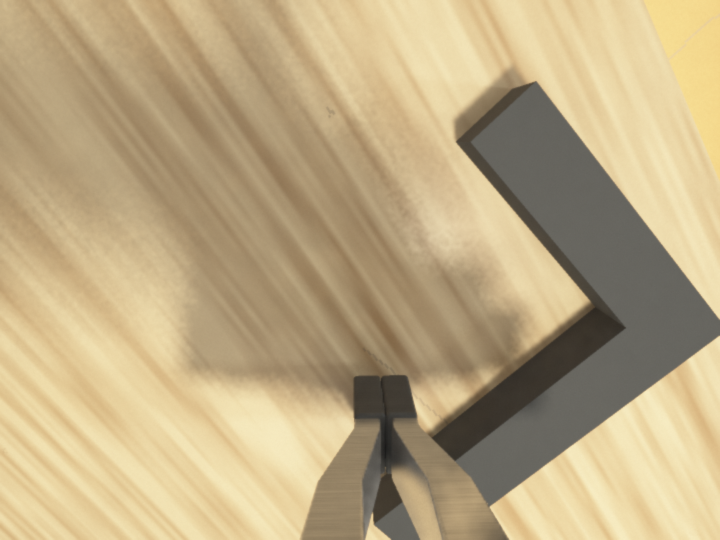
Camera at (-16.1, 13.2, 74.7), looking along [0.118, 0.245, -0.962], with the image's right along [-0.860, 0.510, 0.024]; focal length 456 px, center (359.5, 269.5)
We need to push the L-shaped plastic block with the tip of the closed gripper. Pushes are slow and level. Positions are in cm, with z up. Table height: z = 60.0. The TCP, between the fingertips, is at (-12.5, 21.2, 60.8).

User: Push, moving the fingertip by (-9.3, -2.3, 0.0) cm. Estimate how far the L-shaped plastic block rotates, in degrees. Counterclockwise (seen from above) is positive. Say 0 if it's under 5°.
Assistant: -15

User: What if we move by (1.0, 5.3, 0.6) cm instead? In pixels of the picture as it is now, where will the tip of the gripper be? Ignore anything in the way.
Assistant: (430, 534)
